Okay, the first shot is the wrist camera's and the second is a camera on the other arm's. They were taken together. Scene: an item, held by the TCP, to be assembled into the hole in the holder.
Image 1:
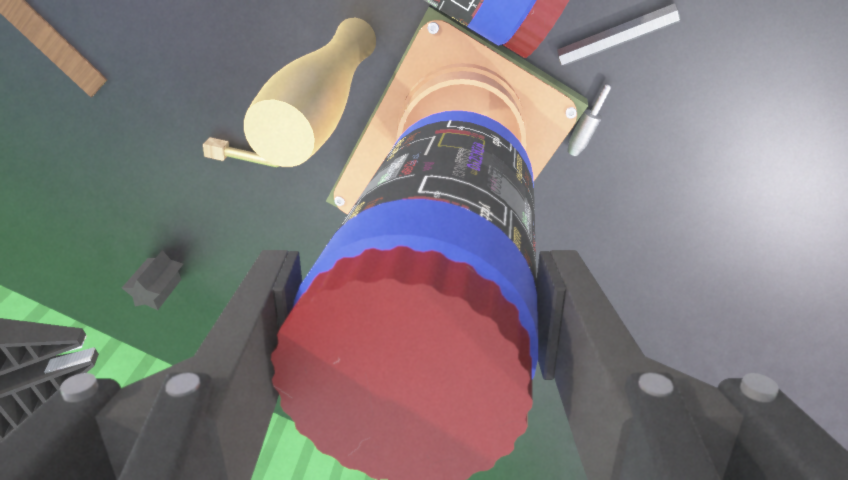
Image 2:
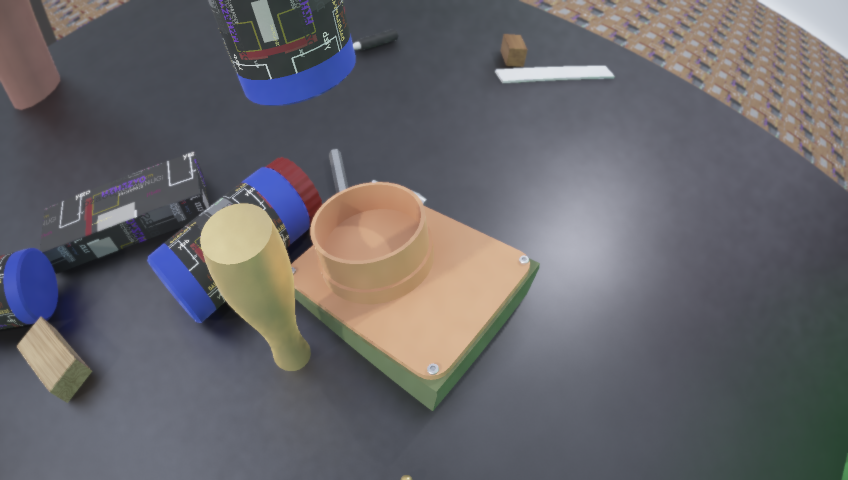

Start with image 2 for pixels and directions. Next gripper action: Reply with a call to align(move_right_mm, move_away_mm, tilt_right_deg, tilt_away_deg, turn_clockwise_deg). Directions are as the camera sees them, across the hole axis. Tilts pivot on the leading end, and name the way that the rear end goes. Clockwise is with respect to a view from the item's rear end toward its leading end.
align(12.8, -6.0, 2, 5, 0)
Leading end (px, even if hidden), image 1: (458, 182)
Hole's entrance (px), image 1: (460, 145)
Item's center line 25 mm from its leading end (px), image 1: (450, 211)
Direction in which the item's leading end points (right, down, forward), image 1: [0.16, -0.46, 0.87]
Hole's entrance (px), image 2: (366, 219)
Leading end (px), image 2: (300, 74)
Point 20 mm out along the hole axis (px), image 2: (359, 191)
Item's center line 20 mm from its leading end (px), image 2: (287, 36)
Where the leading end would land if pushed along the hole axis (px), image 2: (342, 219)
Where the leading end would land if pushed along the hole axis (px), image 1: (460, 117)

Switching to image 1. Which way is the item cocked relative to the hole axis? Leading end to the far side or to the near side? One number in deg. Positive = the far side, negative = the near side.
-1

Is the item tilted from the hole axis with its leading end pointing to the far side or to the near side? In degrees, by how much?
1° to the near side
